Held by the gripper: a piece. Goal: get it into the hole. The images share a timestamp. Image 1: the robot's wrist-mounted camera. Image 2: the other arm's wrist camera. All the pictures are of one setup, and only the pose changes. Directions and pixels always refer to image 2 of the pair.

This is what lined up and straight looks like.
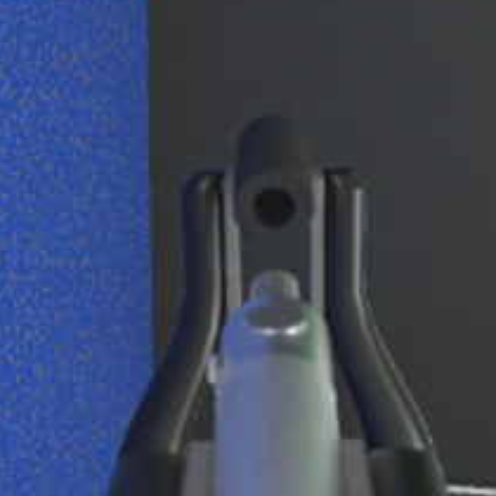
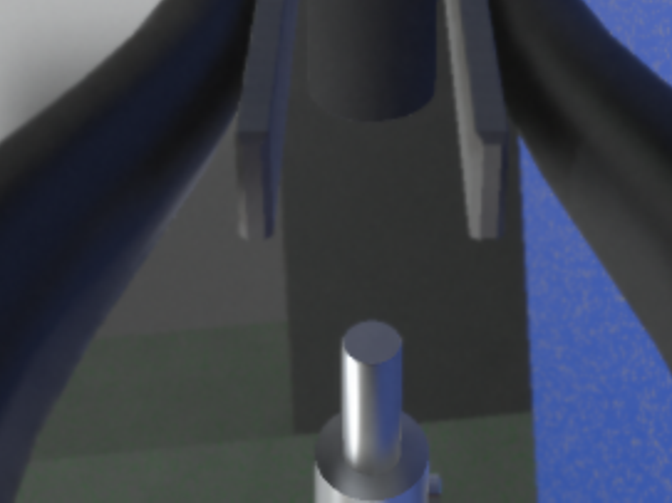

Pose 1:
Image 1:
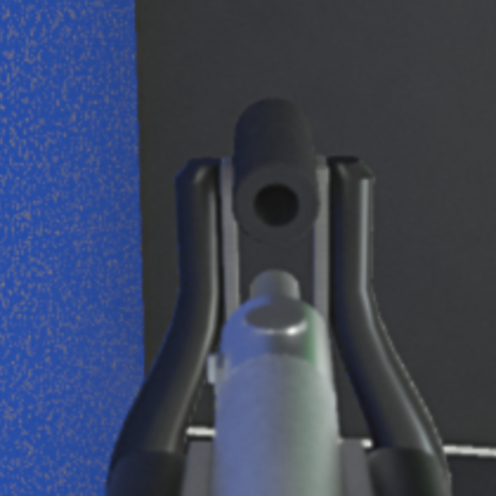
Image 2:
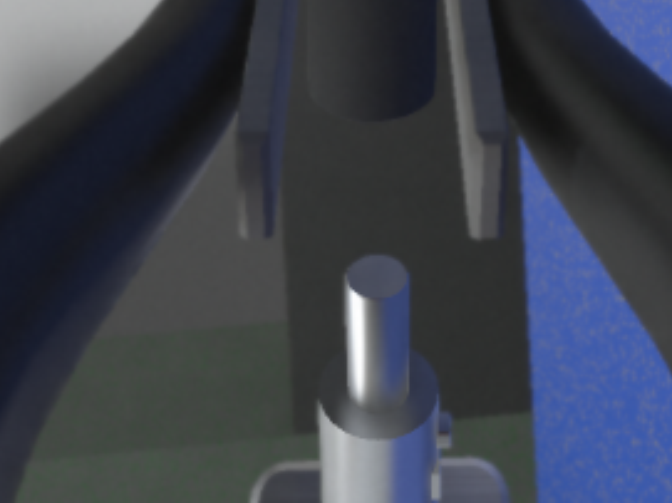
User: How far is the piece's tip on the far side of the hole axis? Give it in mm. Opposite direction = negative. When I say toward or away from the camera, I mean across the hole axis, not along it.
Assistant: -3.4
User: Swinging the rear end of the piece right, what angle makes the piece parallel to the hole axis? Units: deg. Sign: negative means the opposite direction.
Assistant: -1
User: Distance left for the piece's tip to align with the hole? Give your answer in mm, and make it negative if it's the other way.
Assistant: 0.5
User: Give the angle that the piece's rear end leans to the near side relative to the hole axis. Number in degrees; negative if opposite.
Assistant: -3
